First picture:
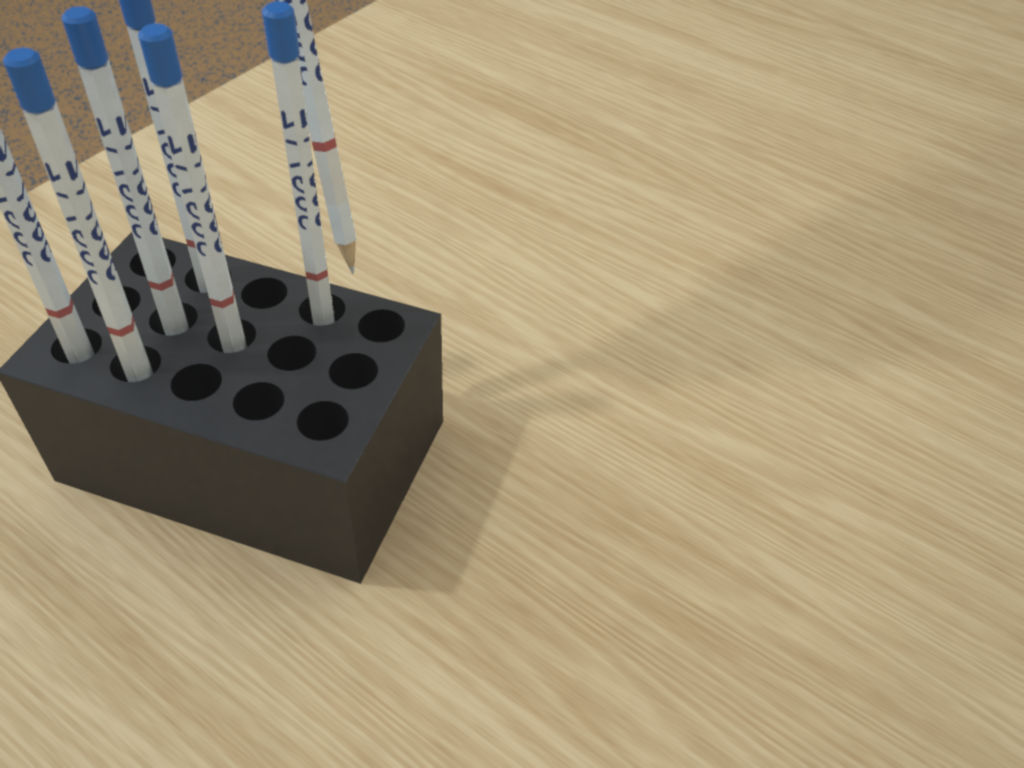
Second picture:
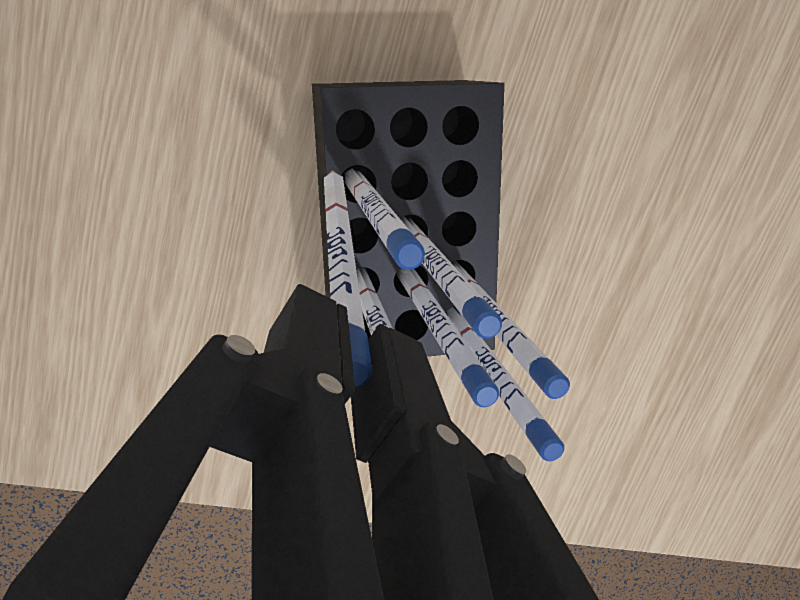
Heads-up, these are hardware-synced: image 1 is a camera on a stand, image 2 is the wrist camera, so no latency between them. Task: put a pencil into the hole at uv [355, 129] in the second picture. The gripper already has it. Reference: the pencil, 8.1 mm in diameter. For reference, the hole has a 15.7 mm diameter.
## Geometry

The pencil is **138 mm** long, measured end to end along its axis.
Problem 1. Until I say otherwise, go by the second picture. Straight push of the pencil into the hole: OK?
Not yet. Swing the pencil's back end 4 degrees right and 8 degrees up in the image, pivoting on its leading end. Shift the pencil 10.6 mm right and 14.8 mm up in the image. Then guide it straight in.
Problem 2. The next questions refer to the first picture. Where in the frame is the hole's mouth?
(381, 325)
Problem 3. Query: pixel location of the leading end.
(352, 273)
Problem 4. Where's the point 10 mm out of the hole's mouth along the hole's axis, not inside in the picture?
(379, 303)
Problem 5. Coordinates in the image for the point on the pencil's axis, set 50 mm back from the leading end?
(323, 137)
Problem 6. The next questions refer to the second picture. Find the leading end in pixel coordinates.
(332, 171)
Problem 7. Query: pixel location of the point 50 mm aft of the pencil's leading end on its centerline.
(337, 217)
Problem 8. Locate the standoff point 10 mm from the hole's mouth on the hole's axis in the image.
(358, 132)
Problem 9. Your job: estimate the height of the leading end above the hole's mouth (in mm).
9.5 mm
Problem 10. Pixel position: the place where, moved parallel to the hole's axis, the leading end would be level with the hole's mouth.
(330, 168)
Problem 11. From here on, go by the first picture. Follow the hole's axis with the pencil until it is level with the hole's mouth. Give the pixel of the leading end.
(355, 293)
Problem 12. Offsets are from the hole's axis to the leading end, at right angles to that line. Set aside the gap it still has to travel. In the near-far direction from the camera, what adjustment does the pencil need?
Move it nearer the camera.
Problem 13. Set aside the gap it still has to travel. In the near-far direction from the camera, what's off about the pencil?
It's too far from the camera.
